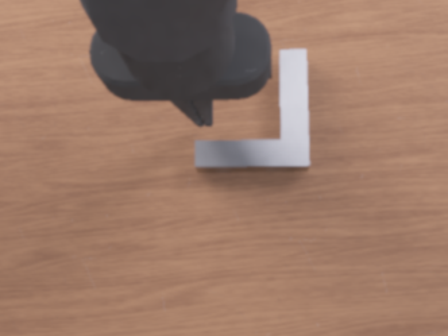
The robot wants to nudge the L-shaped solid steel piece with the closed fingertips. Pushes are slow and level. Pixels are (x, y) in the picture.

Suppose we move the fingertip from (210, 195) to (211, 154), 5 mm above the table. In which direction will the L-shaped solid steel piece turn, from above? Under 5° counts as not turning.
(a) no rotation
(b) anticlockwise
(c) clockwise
c
